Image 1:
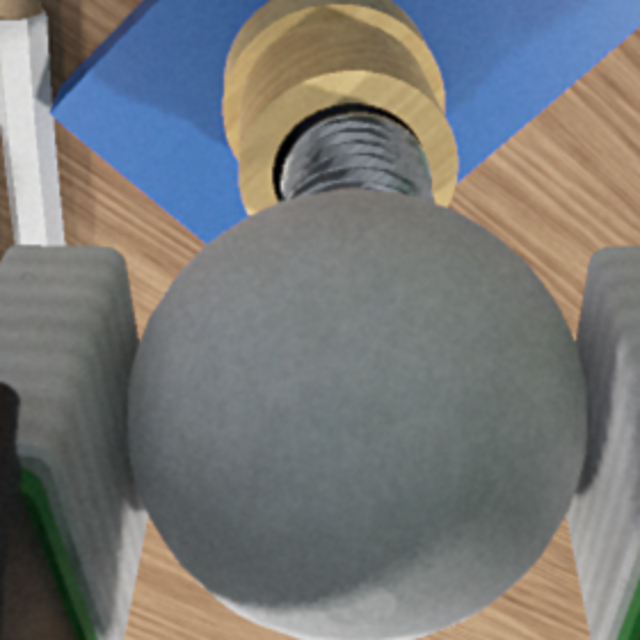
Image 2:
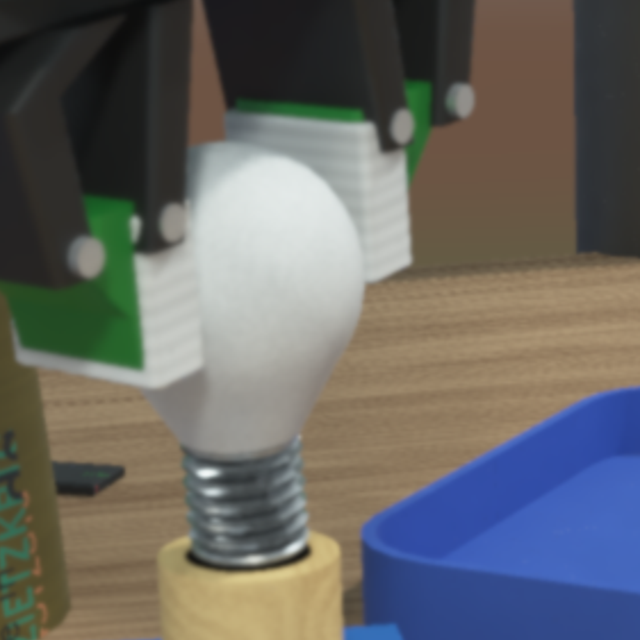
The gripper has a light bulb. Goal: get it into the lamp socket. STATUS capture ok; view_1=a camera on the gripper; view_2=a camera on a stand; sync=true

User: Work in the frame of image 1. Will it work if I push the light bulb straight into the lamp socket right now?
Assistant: No. Tilt the light bulb's tail end 7° right, pivoting on its leading end. Shift the light bulb 1 mm left. Then slide it straight in.
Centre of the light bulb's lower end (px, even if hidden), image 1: [357, 175]
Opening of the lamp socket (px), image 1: [349, 174]
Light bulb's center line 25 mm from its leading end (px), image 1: [357, 313]
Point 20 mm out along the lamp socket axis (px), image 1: [371, 270]
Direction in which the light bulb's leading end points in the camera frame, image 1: [0.00, -0.49, 0.87]
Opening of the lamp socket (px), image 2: [248, 552]
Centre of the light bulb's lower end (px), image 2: [249, 543]
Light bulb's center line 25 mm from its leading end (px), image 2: [234, 375]
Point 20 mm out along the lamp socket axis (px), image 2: [242, 413]
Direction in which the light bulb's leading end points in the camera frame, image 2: [0.09, 0.92, 0.38]
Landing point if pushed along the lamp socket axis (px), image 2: [250, 551]
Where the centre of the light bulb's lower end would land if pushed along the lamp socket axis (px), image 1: [356, 171]
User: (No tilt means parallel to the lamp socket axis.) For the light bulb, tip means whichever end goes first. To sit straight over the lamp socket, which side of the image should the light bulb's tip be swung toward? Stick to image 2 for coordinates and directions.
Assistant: Left
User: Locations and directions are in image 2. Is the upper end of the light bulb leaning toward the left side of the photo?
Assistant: Yes
